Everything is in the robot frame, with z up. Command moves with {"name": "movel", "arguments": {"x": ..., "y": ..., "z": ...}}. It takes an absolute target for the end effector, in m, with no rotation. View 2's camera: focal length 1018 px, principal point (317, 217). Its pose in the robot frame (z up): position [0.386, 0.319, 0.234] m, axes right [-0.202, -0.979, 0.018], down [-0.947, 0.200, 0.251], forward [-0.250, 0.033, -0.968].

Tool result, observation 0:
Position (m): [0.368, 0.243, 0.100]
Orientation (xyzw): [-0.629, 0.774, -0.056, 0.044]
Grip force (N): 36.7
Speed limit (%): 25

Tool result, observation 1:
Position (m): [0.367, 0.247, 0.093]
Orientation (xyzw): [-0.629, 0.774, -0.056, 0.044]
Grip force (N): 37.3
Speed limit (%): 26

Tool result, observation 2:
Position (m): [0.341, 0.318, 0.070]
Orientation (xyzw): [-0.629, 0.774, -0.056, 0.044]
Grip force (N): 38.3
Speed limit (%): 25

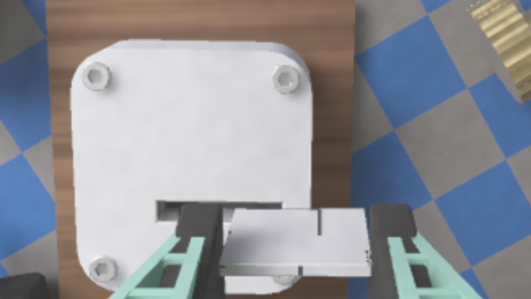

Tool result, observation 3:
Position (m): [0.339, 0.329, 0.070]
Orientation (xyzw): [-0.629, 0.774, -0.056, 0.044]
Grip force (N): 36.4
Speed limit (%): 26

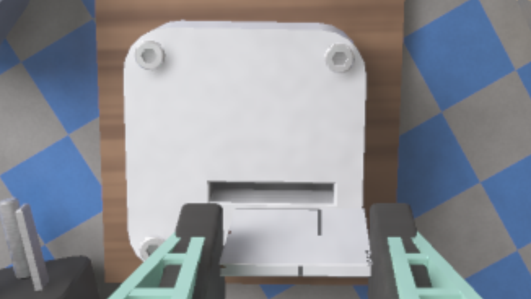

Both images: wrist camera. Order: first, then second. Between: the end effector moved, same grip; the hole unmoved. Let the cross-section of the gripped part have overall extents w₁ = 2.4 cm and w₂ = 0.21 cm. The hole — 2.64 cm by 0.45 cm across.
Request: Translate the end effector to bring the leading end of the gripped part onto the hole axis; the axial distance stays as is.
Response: {"name": "movel", "arguments": {"x": 0.339, "y": 0.335, "z": 0.070}}
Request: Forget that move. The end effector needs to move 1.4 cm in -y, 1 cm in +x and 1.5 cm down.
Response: {"name": "movel", "arguments": {"x": 0.349, "y": 0.315, "z": 0.055}}
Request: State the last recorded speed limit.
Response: 26%
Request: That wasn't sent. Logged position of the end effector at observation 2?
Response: [0.341, 0.318, 0.070]
